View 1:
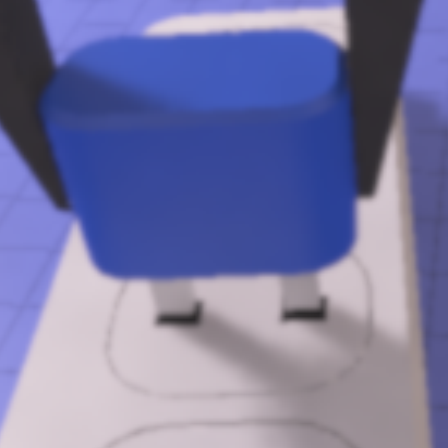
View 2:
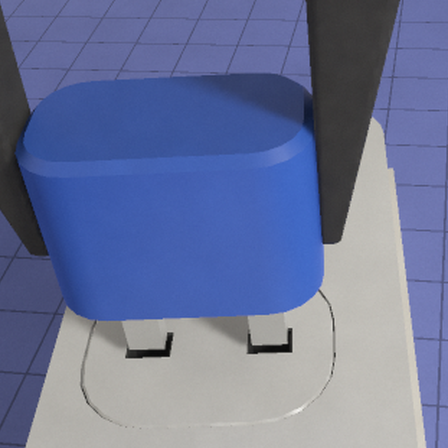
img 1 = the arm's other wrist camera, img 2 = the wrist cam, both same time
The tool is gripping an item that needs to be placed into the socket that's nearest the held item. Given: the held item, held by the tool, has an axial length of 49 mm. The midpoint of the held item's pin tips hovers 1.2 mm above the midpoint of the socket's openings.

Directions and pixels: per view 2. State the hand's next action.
It's lined up and straight, so slide it straight in.
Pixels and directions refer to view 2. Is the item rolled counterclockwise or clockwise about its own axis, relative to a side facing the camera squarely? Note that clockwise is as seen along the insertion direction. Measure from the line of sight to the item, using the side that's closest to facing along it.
clockwise
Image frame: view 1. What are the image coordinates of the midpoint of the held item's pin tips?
[239, 304]
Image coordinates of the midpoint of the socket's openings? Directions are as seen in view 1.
[241, 311]
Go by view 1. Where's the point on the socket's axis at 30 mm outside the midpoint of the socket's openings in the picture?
[216, 179]
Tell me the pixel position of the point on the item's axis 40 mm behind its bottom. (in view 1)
[205, 118]
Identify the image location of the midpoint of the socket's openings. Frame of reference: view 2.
[209, 343]
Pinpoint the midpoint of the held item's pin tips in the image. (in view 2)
[209, 340]
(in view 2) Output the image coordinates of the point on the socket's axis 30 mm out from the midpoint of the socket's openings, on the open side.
[185, 217]
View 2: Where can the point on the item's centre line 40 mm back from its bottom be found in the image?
[175, 163]
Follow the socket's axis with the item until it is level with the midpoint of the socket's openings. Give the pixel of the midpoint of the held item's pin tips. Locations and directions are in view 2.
[210, 344]
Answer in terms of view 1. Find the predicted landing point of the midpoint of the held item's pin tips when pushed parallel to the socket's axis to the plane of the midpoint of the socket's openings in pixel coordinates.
[240, 309]
